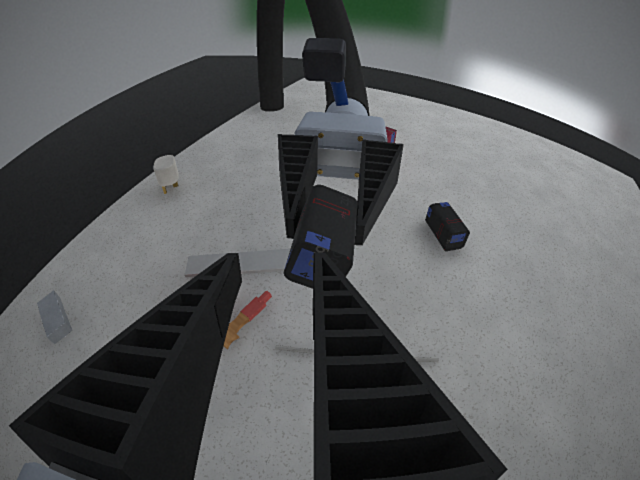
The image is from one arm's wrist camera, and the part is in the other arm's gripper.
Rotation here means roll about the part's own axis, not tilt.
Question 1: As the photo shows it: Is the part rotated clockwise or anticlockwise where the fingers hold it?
clockwise

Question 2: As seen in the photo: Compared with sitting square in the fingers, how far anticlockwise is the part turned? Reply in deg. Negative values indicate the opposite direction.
-19

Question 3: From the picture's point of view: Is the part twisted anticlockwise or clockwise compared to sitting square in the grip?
clockwise

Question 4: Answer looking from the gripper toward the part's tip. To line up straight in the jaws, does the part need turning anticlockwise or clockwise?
clockwise
